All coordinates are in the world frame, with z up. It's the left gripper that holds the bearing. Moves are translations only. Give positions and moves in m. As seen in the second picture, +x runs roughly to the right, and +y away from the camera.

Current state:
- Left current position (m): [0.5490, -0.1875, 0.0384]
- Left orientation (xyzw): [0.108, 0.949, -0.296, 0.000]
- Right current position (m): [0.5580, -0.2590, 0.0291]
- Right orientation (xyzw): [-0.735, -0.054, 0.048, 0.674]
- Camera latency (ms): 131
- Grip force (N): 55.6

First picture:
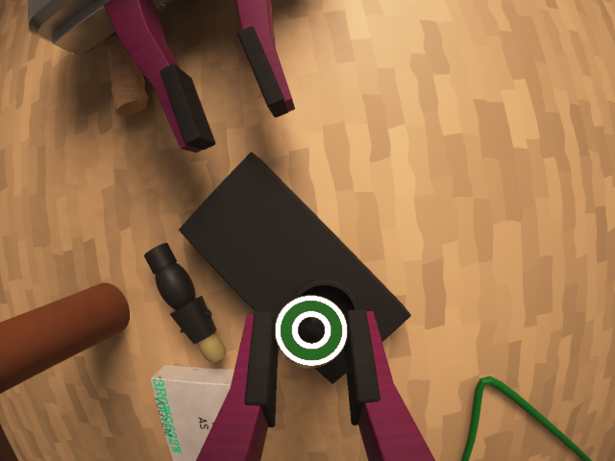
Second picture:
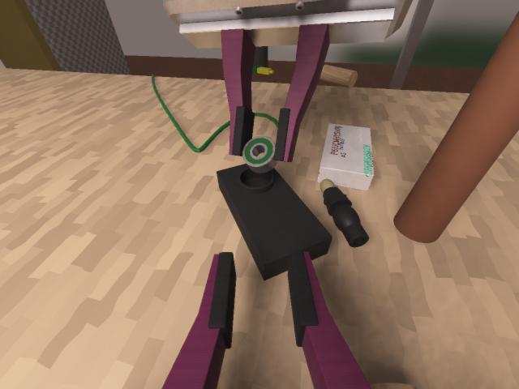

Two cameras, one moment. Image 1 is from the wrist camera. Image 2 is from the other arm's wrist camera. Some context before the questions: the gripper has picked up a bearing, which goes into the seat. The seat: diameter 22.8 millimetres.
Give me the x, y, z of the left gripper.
[0.5490, -0.1875, 0.0384]
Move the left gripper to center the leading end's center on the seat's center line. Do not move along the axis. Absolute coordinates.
[0.5441, -0.1888, 0.0384]
